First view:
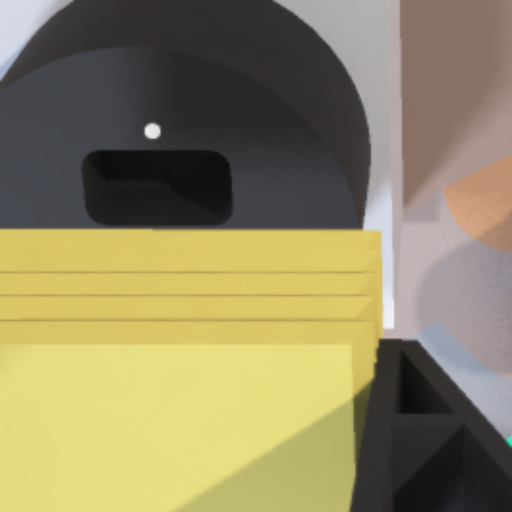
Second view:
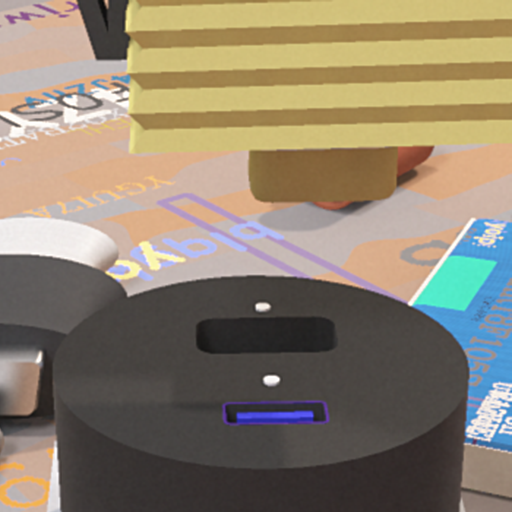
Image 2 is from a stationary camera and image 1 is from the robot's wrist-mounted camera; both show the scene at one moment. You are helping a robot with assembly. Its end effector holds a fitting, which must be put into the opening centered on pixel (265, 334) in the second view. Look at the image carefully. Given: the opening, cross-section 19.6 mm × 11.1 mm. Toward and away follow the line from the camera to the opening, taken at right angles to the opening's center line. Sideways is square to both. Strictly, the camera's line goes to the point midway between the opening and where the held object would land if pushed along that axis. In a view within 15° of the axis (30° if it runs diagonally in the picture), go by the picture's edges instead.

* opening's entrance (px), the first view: [157, 188]
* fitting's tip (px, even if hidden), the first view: [183, 299]
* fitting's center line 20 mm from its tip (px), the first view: [155, 389]
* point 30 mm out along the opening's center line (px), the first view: [113, 299]
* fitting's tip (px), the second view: [320, 187]
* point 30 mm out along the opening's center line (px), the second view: [267, 130]
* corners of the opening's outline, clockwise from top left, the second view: [194, 318], [333, 315], [340, 351], [196, 354]
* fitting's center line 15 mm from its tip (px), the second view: [323, 77]
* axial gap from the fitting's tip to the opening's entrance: 23.3 mm
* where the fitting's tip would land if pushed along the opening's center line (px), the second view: [317, 346]
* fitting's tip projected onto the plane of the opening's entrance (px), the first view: [211, 214]
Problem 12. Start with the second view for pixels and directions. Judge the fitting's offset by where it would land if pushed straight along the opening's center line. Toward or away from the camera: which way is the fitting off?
Toward the camera
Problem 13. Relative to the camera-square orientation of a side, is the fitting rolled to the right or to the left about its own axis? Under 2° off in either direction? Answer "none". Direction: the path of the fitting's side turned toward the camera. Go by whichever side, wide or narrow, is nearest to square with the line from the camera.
right
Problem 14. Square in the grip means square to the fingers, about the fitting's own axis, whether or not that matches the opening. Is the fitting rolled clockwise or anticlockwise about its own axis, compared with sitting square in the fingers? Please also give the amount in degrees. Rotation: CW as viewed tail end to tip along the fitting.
0.0°
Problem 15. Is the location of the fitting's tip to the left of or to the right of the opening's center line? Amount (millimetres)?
right, 7.0 mm
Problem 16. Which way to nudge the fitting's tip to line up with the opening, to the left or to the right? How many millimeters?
left, 7.0 mm
